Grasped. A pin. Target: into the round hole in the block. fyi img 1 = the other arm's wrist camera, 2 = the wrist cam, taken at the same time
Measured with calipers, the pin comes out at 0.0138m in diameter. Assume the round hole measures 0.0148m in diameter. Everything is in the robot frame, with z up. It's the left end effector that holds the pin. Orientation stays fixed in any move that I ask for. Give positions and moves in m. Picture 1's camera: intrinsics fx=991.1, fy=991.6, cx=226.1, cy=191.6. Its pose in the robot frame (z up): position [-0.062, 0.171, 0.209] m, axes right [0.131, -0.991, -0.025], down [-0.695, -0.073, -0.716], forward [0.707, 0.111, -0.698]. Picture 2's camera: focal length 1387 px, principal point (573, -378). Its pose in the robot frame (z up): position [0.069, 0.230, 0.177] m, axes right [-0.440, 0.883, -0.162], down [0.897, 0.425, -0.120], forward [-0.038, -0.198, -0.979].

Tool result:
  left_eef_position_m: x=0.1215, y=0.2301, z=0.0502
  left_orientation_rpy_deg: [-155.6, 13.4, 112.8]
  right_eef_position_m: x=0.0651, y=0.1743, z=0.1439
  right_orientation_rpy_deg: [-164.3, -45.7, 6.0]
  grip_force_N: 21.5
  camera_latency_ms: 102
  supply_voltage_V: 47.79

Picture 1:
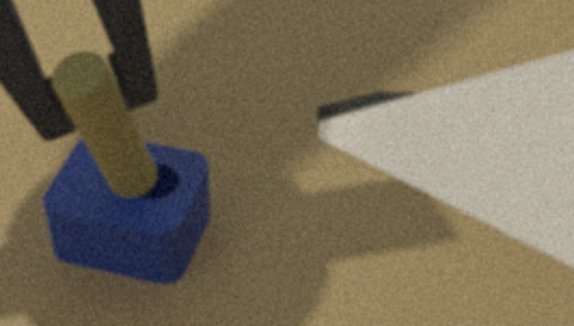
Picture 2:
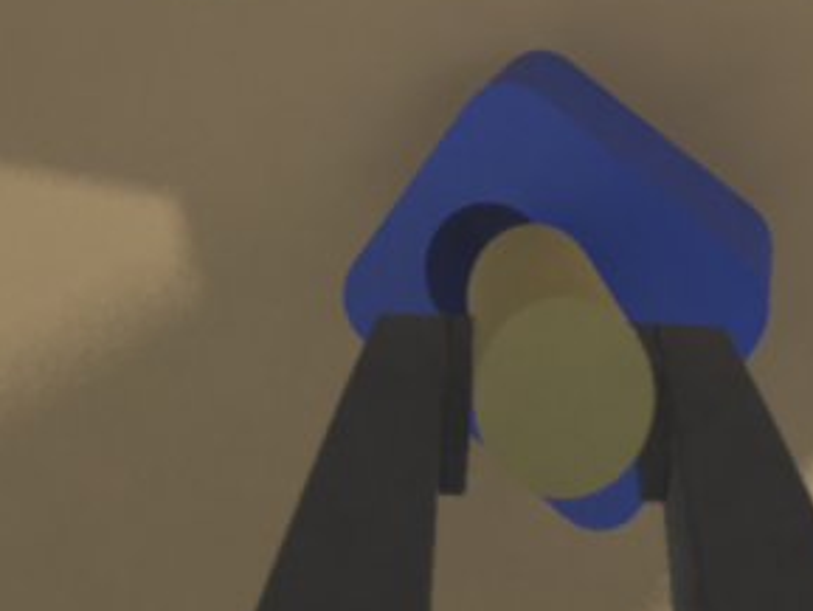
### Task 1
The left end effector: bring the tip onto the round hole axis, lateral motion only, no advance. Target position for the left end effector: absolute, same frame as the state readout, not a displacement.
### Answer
x=0.1230, y=0.2249, z=0.0502

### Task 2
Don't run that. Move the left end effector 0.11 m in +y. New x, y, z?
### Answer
x=0.1215, y=0.3401, z=0.0502
